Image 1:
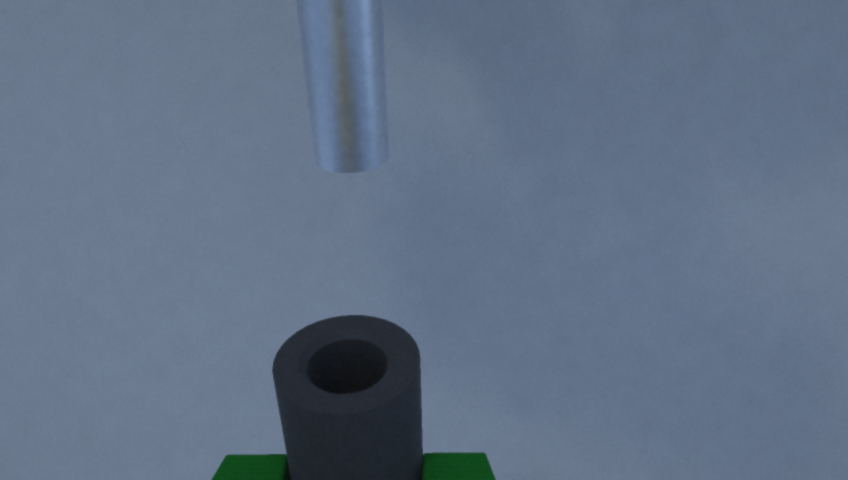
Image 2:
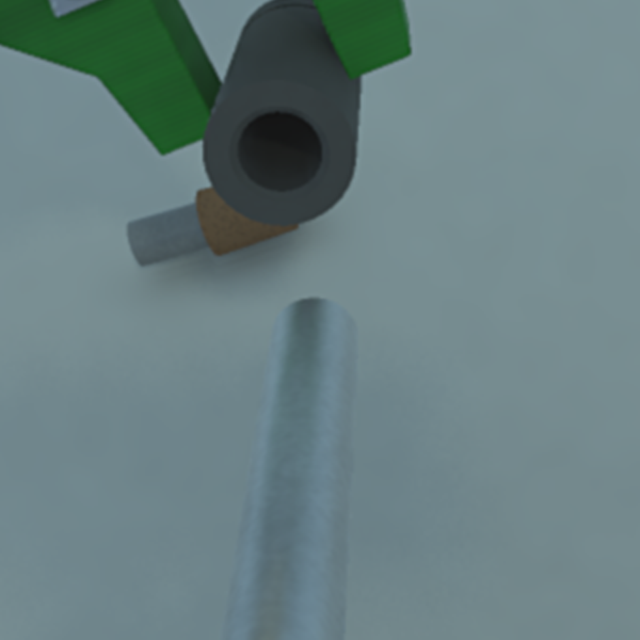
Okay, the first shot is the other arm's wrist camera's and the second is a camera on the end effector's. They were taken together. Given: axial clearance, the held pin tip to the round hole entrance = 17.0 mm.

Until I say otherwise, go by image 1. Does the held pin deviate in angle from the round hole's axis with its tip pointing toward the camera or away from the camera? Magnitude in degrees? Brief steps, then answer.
Tip at [351, 156]
10 mm back along its center line: [344, 60]
If it were straight, that would be at [344, 60]
The difference has a component of 0.0 px away from the camera
At about 3.01 px/mm, that's 0.0 / 3.01 = 0.0 mm
Its back end leans asin(0.0 / 10) = 0° that way
Answer: 0 deg
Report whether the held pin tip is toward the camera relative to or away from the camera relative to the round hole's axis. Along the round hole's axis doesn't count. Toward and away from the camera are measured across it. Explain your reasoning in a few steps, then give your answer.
Image 1: tip at [351, 156], round hole at [346, 359]
Image 2: tip at [315, 337], round hole at [279, 154]
Let g be the gap along the axis, d the offset away from image 1's camera, and s the offset to the right in image 1
s ≈ 2.3 mm
In image 1 it looks 20.5 mm out along the axis: 0.76 g + 0.65 d - 0.01 s = 20.5
In image 2 it looks 6.4 mm across the axis (right is positive): 0.69 d - 0.72 s = 6.4
Solving: g = 17.0 mm, d = 11.7 mm
Answer: Away
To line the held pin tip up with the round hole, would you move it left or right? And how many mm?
2.3 mm left
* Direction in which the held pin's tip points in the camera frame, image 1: [0.02, 0.86, 0.52]
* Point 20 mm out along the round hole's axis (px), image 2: [262, 234]
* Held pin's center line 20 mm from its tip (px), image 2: [302, 454]
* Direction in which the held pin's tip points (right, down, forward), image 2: [-0.04, -0.43, 0.90]
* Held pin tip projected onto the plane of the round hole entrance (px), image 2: [323, 260]
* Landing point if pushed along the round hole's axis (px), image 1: [362, 291]
